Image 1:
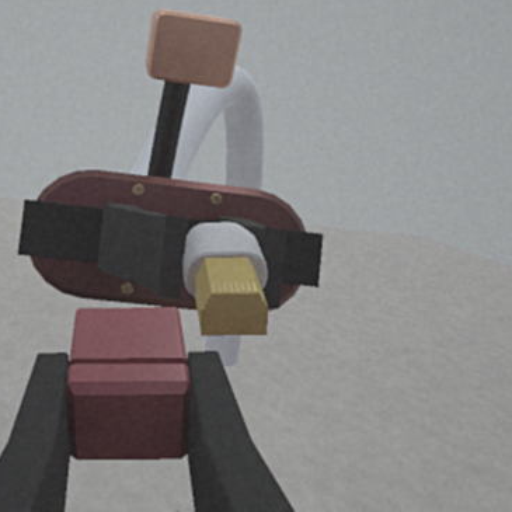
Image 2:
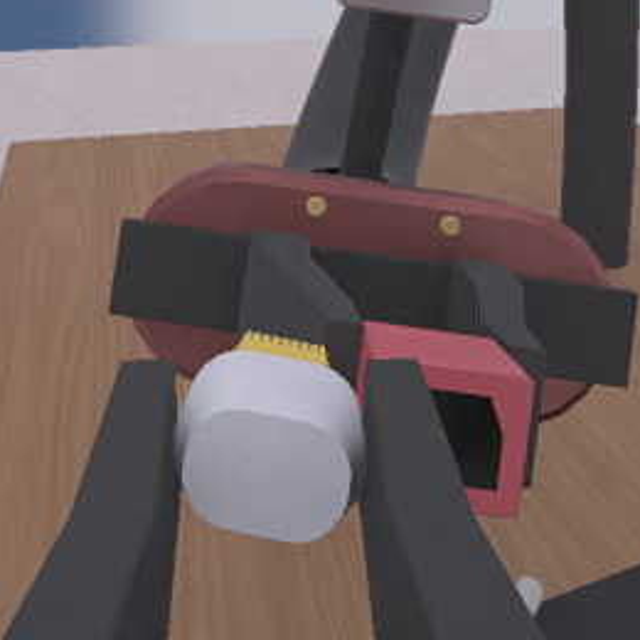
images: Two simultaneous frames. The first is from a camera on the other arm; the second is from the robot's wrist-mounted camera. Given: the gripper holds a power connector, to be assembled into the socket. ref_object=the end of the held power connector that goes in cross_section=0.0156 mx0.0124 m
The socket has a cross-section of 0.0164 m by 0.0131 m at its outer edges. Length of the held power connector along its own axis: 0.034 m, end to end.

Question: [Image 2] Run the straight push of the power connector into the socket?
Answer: Not yet. Swing the power connector's tail end 2 degrees right, pivoting on its tip. Turn it 3 degrees counterclockwise, as seen from its tail end. Move the power connector 0.0207 m right and 0.0152 m to the far side. Then guide it straight in.
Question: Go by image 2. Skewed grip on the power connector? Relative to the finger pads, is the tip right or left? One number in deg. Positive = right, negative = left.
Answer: 3
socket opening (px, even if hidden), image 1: (127, 342)
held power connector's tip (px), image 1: (234, 315)
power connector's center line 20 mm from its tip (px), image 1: (223, 267)
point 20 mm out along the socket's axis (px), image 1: (126, 291)
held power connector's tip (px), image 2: (277, 382)
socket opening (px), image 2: (446, 437)
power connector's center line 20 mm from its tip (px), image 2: (271, 430)
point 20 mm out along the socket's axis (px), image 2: (476, 494)
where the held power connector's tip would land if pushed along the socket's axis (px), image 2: (277, 376)
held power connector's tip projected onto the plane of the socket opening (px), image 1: (237, 323)
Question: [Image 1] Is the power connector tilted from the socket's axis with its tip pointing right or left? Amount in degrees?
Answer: left, 2 degrees
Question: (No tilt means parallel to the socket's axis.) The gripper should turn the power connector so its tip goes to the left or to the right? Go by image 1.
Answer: So the tip goes to the right.
